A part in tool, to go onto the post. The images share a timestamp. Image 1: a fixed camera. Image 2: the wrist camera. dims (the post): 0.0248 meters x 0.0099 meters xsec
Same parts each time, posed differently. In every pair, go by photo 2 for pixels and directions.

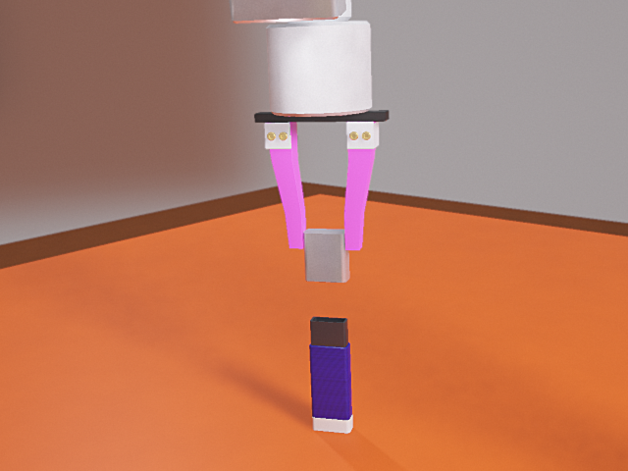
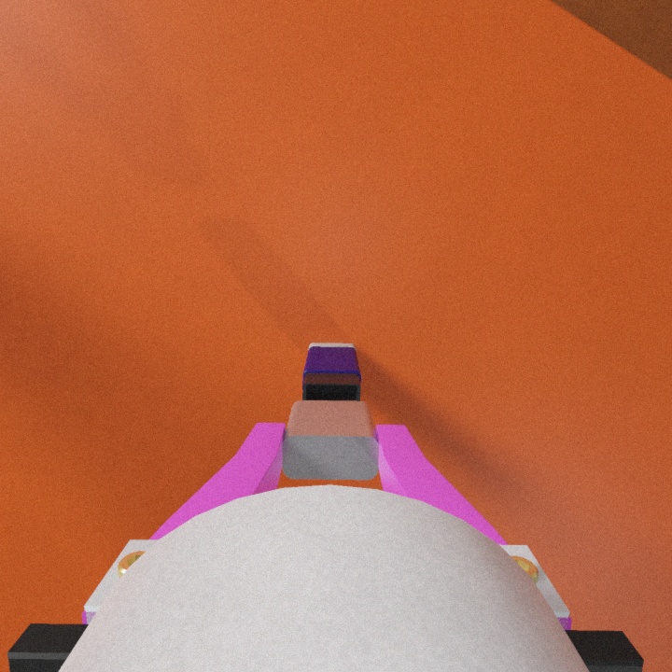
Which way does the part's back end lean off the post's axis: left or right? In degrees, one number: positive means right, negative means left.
0
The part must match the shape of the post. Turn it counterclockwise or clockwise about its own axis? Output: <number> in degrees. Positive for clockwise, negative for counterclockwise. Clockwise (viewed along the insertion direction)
0
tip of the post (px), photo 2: [331, 394]
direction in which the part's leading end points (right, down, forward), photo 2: [0.00, -0.19, 0.98]

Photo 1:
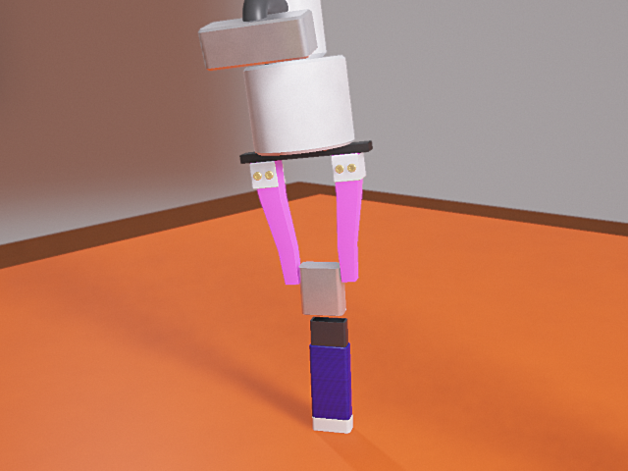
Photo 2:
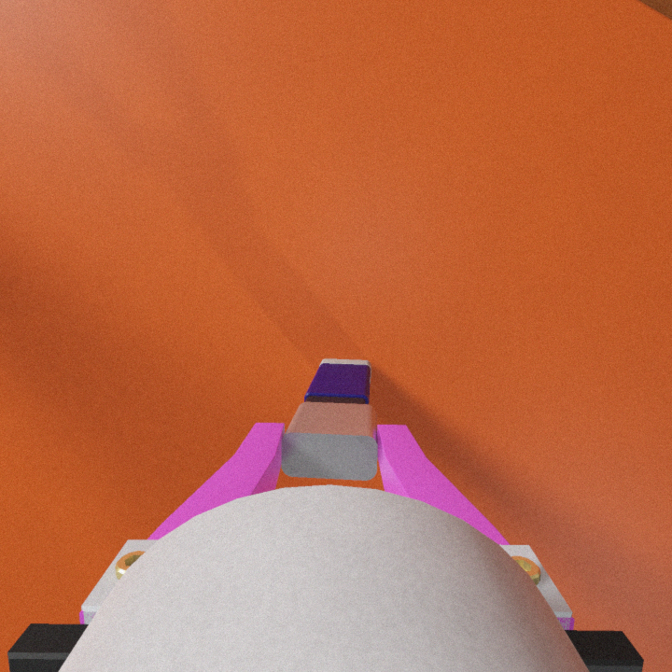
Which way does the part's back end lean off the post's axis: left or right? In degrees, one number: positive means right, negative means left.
0
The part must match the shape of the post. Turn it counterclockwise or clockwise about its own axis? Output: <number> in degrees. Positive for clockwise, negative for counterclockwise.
0
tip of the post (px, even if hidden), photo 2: [331, 422]
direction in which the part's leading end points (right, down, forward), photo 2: [0.07, -0.14, 0.99]

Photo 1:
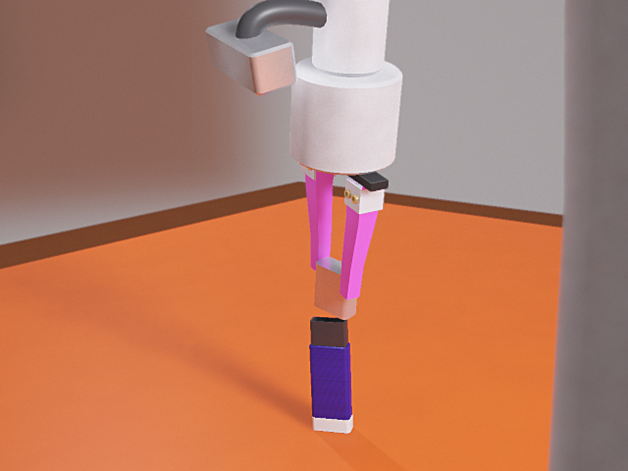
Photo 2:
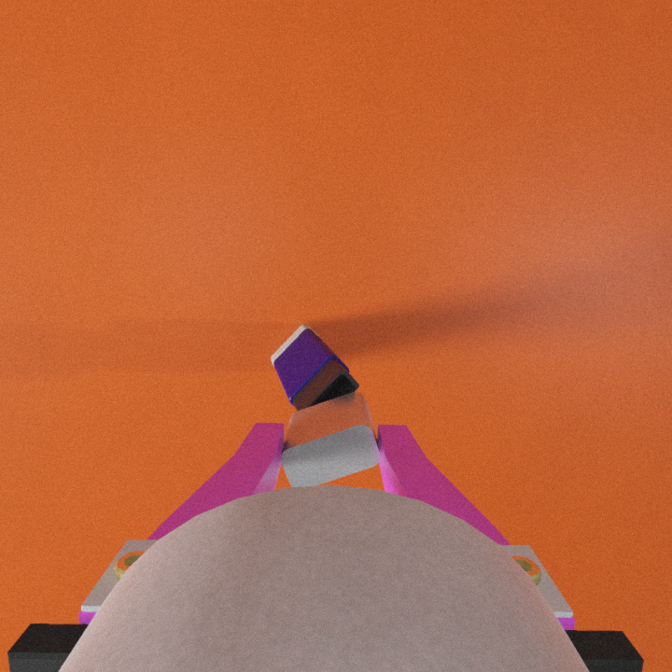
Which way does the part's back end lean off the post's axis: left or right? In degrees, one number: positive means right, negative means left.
-14
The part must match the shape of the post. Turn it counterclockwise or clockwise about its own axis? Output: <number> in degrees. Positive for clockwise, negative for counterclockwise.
-25
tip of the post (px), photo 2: [329, 400]
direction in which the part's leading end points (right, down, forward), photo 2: [0.00, -0.19, 0.98]

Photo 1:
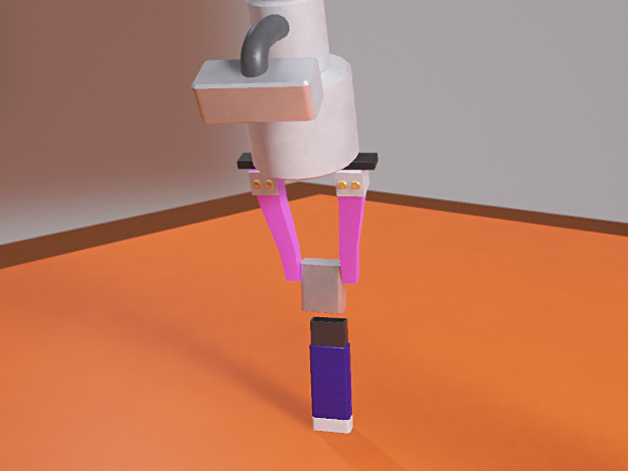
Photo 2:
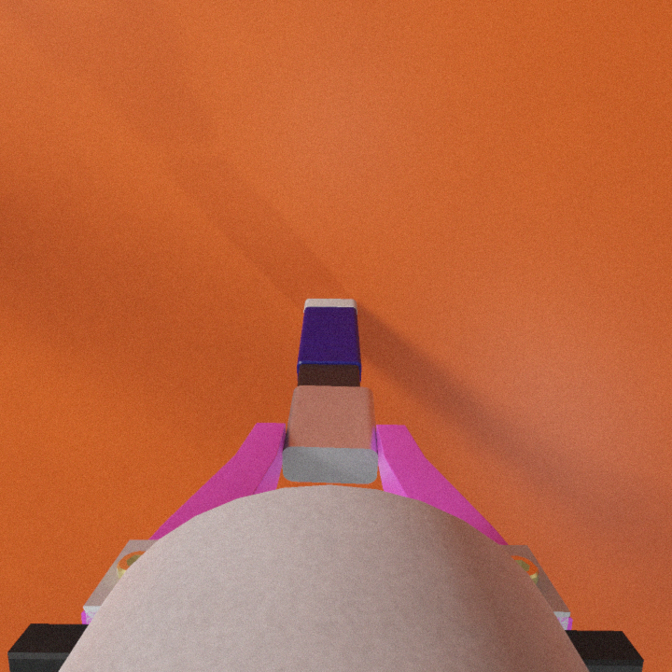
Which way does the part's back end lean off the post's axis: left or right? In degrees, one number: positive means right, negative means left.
-1
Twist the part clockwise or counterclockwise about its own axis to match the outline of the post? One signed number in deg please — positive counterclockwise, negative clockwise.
0
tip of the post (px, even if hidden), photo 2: [328, 399]
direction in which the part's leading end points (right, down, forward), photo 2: [0.02, -0.46, 0.89]
